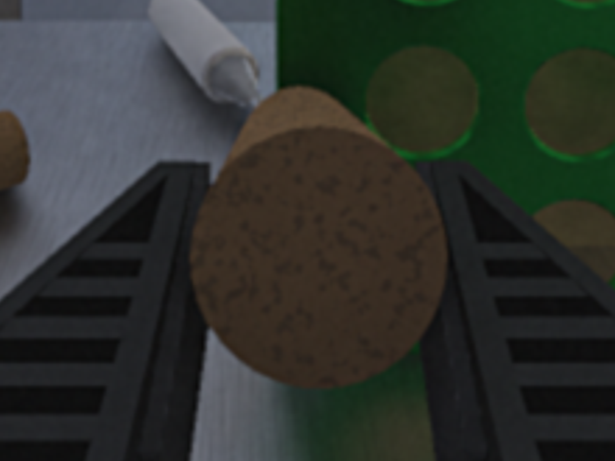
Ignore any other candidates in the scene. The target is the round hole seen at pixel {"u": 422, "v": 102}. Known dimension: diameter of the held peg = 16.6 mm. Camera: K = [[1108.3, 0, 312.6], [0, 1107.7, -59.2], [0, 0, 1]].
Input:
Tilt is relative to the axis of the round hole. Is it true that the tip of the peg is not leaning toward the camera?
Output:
Yes
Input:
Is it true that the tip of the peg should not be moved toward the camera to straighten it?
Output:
No
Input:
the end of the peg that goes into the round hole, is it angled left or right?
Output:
left
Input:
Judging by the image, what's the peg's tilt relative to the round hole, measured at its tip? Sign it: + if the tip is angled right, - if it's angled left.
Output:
-4°
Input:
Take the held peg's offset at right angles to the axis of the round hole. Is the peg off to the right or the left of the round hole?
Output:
It's off to the left.
